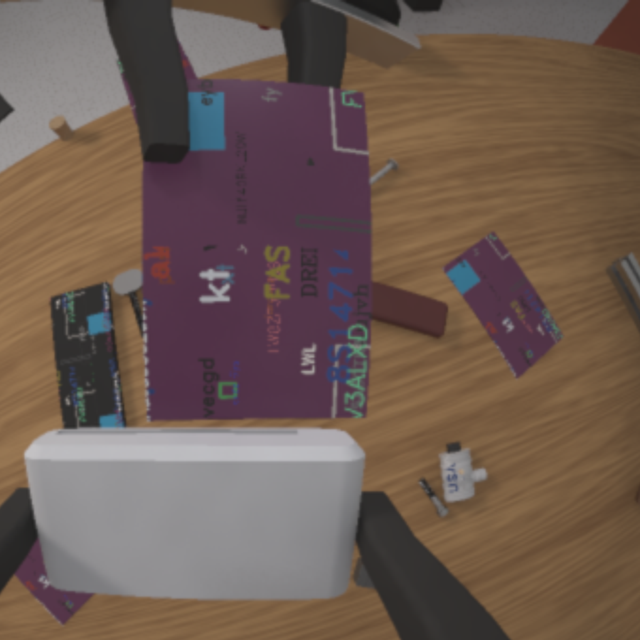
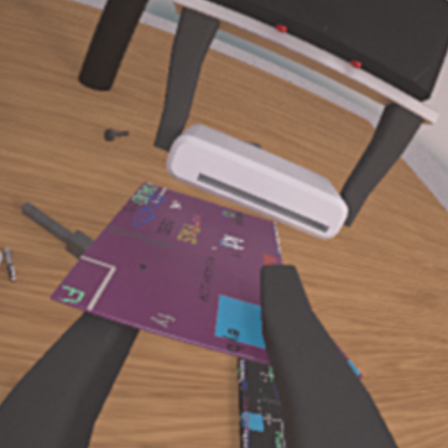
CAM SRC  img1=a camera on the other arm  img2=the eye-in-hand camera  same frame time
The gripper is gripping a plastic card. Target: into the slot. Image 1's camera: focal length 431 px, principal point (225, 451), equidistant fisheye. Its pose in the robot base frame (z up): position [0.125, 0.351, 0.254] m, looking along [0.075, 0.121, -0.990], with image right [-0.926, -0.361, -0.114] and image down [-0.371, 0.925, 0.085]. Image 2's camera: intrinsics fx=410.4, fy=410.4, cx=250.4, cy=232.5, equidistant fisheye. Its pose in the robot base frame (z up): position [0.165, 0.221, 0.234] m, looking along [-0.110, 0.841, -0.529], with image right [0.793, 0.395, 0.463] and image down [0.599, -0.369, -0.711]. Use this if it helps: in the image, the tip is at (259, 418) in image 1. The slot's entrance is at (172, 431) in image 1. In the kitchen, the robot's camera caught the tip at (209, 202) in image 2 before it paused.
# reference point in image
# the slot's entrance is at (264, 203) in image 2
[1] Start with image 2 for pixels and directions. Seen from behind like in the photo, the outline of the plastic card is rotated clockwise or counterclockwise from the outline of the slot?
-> counterclockwise

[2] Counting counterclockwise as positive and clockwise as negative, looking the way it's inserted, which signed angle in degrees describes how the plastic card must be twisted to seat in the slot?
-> -5°

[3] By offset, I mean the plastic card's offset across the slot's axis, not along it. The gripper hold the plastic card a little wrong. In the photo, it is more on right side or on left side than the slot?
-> Left side

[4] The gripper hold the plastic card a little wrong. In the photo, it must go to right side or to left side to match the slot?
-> Right side

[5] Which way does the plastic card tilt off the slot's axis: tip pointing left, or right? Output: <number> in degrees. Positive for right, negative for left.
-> 0

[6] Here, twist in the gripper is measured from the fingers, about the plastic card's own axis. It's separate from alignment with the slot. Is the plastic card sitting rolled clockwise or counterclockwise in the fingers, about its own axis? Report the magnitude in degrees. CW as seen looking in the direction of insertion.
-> Clockwise, 19°
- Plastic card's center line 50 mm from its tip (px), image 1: (260, 209)
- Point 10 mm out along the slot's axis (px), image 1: (171, 387)
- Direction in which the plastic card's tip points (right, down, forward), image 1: [0.01, 0.95, 0.30]
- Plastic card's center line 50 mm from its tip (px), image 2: (194, 259)
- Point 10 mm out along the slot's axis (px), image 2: (265, 212)
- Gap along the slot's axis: 0.11 cm
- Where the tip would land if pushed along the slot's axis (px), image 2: (210, 202)
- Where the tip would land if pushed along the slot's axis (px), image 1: (259, 423)
